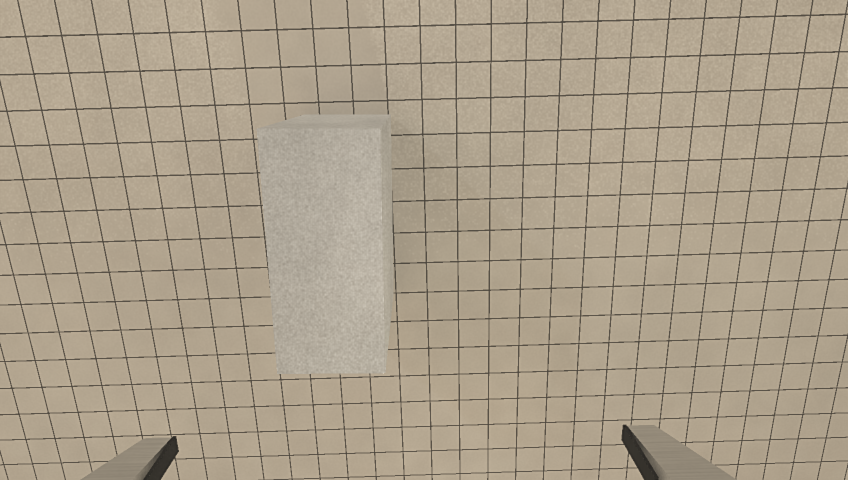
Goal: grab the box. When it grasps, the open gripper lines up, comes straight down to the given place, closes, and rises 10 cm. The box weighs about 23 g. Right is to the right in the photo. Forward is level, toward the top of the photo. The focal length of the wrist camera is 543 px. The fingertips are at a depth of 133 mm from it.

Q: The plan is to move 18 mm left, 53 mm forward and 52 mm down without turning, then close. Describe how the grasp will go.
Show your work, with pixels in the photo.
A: Open fingertips: [167, 189] and [520, 181]
Their height above the table: 13 mm
Way in: clear.
The fingers overlap it by 42 mm from their tips.
Width at the pads: 27 mm
Once gripped, the pads press on it head-on.
Weight: about 23 g
Center of mass: [340, 229], 10 mm horizontally from the middle of where it's gripped
The pads can hold that.
Answer: It's held firmly, and lifts cleanly.

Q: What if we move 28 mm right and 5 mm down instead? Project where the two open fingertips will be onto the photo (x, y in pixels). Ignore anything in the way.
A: [295, 429] and [721, 418]

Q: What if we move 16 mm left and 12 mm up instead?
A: [86, 477] and [571, 464]
